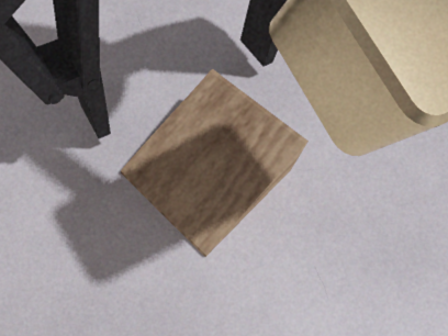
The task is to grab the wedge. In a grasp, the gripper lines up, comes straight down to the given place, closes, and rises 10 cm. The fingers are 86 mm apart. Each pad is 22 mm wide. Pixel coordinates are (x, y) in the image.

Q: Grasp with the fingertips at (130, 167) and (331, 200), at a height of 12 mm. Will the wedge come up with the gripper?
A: No.
